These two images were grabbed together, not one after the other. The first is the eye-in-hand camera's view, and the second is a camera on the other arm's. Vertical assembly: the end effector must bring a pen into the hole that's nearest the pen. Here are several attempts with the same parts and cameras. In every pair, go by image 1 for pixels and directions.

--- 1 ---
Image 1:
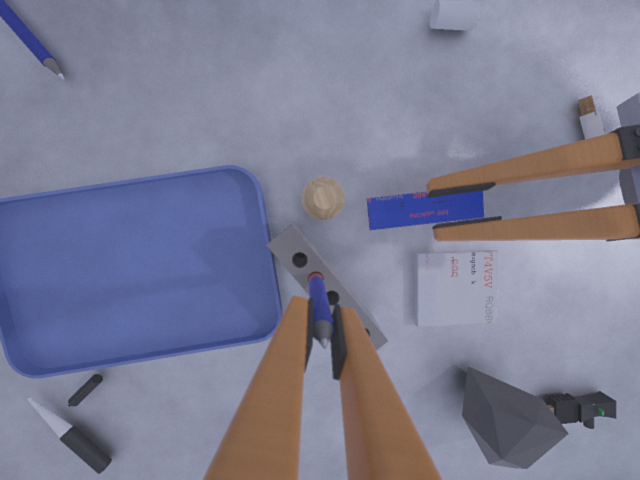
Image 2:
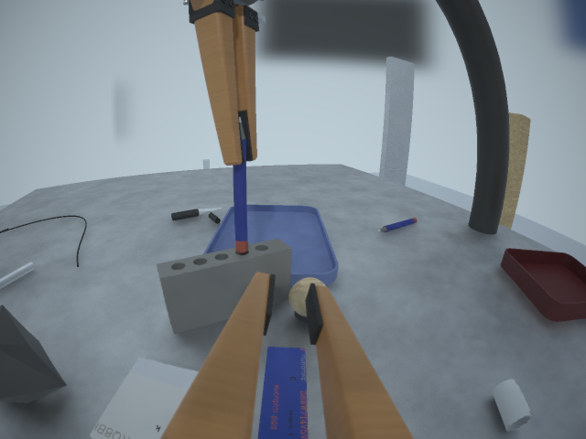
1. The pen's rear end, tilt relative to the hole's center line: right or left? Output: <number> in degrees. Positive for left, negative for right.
0
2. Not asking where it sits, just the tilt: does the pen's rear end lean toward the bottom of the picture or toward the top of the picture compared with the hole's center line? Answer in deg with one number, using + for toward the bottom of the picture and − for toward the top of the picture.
0
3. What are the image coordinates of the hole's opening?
x=315, y=279
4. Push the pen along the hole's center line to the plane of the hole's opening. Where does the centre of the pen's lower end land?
x=315, y=279
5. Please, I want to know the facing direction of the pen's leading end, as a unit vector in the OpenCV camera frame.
[-0.04, -0.10, 0.99]
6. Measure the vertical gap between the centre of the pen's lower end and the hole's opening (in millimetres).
1.3

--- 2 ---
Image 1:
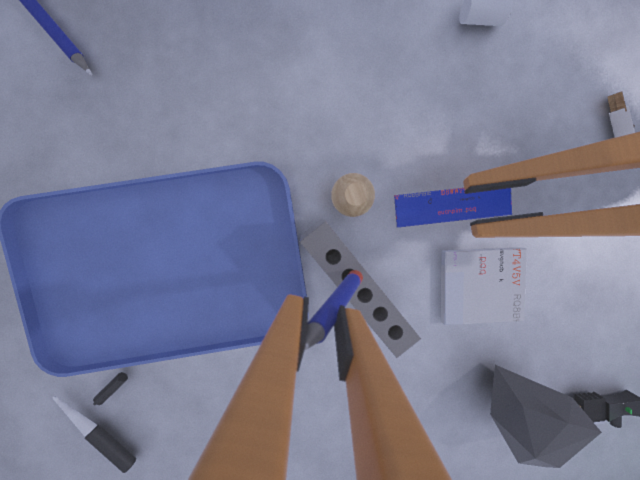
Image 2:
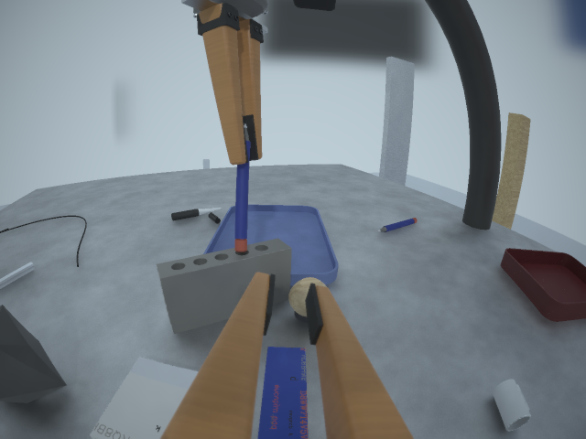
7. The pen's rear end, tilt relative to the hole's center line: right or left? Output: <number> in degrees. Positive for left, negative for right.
+20
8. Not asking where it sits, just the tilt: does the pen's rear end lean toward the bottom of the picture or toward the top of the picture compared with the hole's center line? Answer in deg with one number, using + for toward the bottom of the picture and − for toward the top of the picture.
+3
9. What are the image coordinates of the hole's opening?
x=349, y=276
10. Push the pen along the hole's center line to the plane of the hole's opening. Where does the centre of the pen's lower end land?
x=355, y=275
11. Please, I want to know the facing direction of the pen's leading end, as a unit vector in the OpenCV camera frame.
[0.30, -0.15, 0.94]
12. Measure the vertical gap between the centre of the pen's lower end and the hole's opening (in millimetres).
2.5

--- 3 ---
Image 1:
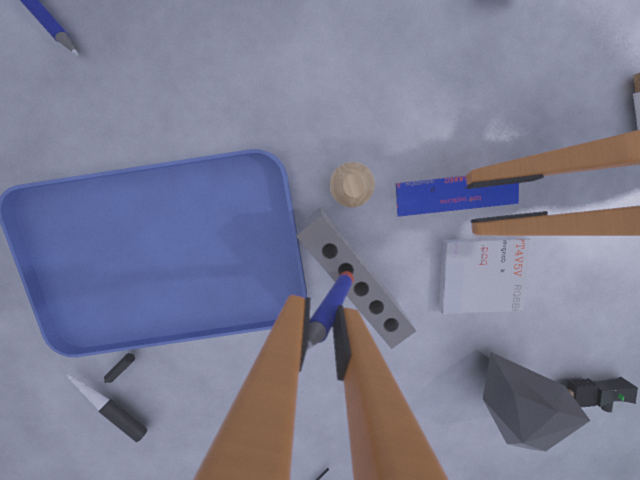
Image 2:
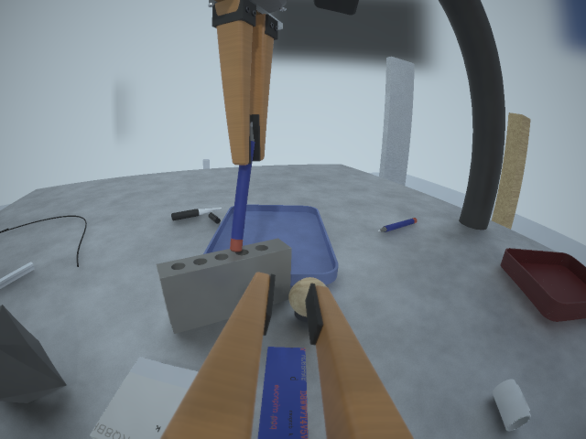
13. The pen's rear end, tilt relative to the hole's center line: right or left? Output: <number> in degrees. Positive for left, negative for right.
+12
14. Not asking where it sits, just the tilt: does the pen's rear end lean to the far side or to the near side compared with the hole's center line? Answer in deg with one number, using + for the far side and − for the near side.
-8
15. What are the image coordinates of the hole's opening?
x=345, y=270
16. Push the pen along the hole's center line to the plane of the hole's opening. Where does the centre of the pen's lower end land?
x=346, y=277
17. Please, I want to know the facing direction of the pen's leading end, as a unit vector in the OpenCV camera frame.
[0.23, -0.13, 0.96]
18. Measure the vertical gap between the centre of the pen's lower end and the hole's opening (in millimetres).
1.0
